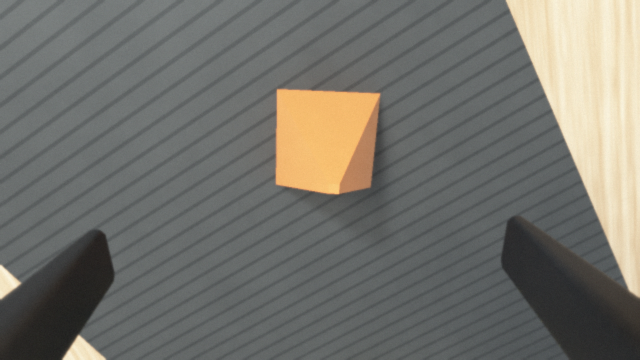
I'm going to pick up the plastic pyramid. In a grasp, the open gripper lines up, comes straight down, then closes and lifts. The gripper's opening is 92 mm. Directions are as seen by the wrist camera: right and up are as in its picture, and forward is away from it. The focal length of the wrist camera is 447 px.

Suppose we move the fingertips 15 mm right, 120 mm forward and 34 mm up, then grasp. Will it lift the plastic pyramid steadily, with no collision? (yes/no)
yes
